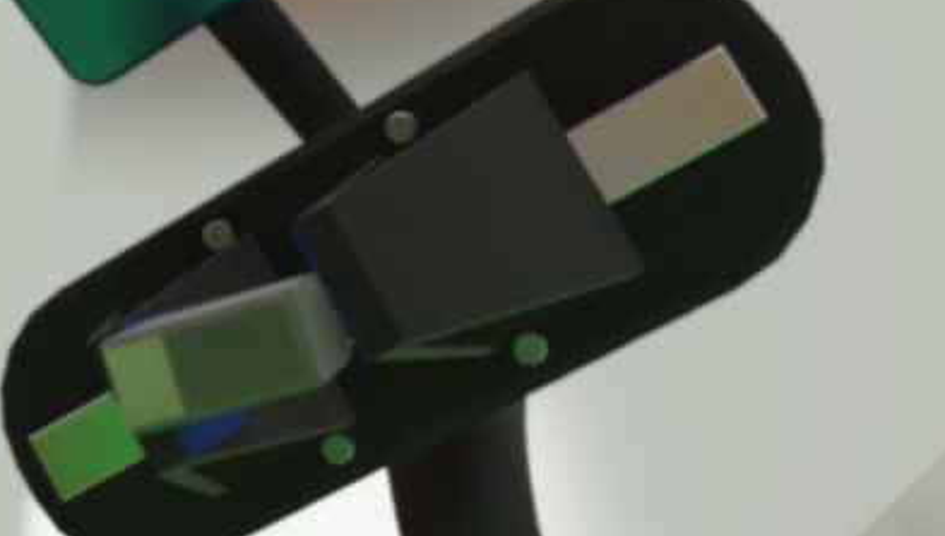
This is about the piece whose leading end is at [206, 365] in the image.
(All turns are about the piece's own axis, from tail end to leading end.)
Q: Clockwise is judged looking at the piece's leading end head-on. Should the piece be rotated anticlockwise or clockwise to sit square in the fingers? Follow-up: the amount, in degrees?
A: anticlockwise, 13°
